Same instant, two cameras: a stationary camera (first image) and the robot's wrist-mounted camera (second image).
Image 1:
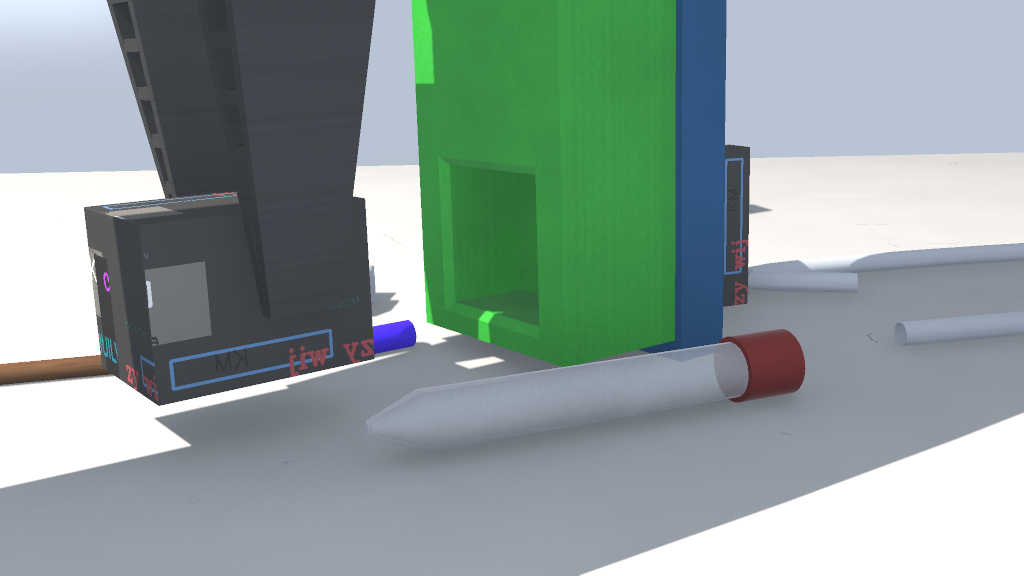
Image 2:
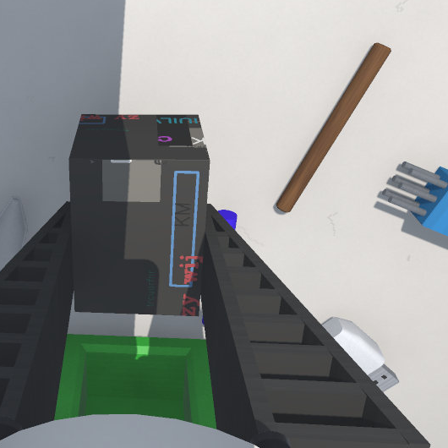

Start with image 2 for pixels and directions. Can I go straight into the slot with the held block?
Yes. It's lined up and straight, so push it straight in.
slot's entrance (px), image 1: (486, 243)
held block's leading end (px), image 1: (331, 268)
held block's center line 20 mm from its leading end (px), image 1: (244, 282)
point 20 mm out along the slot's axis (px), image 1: (415, 255)
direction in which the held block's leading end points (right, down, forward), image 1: [0.80, -0.15, 0.58]
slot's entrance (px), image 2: (134, 385)
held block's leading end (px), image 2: (136, 279)
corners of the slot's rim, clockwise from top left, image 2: (85, 347), (186, 351), (193, 430), (76, 424)
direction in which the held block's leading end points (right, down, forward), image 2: [0.03, 0.90, 0.44]
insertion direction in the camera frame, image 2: [0.03, 0.90, 0.44]
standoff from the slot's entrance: 41.5 mm
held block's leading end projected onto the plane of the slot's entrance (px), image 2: (134, 385)
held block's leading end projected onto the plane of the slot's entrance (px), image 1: (486, 244)
